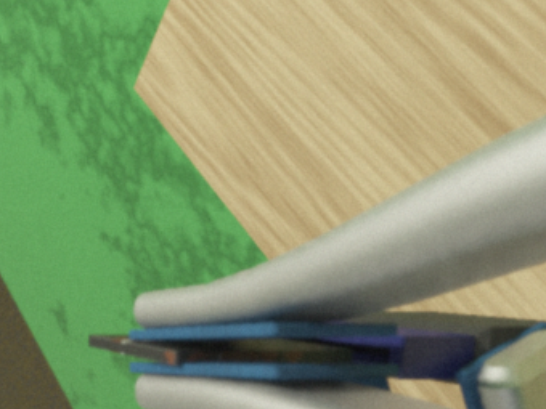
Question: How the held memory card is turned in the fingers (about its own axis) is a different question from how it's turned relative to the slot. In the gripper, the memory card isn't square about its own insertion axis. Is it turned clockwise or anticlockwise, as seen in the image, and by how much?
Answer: clockwise, 7°

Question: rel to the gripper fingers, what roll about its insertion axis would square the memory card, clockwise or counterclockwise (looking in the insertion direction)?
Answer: counterclockwise

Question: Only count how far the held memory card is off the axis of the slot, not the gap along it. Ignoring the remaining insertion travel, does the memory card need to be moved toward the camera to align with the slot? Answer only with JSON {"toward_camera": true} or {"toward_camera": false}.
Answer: {"toward_camera": true}
